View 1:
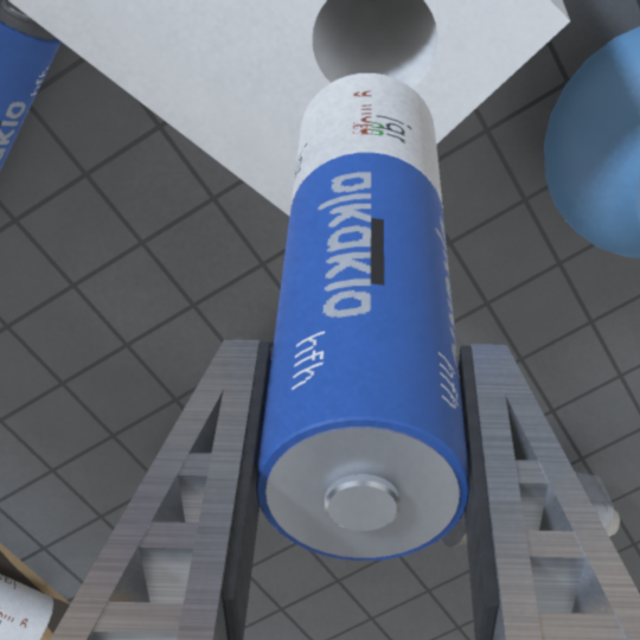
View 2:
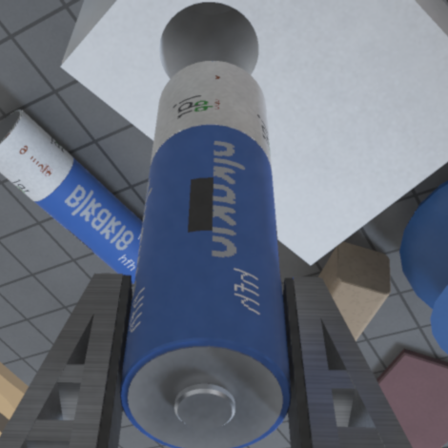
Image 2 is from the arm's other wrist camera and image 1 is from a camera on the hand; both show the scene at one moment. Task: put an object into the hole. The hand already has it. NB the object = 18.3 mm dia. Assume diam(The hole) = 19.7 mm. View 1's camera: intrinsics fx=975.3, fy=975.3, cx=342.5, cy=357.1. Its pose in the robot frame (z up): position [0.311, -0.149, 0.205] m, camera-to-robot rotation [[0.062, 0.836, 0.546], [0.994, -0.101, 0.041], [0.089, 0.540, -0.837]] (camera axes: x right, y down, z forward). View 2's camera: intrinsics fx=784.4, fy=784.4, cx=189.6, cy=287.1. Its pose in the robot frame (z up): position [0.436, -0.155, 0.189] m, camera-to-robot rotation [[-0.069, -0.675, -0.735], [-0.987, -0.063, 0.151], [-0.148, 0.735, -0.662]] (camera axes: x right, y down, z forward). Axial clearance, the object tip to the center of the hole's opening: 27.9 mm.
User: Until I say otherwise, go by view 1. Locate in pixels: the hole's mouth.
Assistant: (374, 41)
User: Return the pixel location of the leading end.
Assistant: (367, 135)
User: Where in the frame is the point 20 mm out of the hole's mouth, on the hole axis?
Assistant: (374, 98)
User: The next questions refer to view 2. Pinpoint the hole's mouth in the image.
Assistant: (209, 51)
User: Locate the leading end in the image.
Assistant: (212, 110)
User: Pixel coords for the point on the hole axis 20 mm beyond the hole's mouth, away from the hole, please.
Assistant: (207, 98)
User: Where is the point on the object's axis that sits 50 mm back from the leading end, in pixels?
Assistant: (207, 307)
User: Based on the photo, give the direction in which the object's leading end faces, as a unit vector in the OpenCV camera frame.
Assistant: [0.03, -0.65, 0.76]
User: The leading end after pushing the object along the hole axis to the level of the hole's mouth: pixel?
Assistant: (213, 43)
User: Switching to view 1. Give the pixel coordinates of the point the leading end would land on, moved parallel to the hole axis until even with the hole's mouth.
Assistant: (369, 51)
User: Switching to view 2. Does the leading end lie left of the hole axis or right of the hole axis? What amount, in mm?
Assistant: right, 0.8 mm
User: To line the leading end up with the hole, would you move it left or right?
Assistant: left
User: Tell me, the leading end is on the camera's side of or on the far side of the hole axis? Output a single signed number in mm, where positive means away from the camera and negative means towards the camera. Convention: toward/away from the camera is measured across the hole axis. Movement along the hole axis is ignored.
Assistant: -1.7
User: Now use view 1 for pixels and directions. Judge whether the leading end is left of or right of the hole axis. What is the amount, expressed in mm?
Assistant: left, 0.8 mm
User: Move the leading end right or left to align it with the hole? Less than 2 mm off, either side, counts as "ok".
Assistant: ok
